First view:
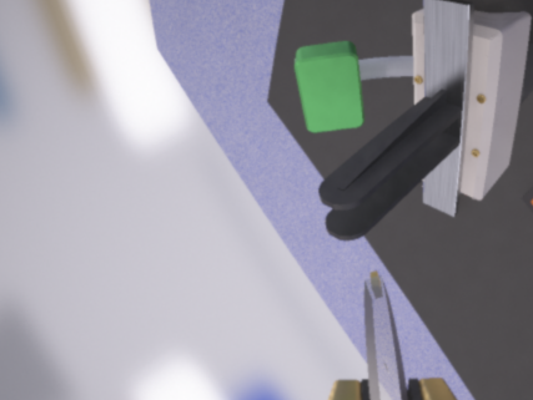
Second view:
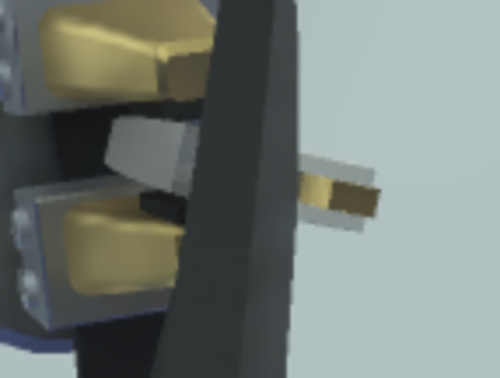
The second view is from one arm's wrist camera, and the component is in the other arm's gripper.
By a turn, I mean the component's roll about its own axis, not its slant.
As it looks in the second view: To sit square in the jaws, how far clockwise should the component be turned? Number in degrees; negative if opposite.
-19.6

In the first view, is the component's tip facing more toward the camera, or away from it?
Away
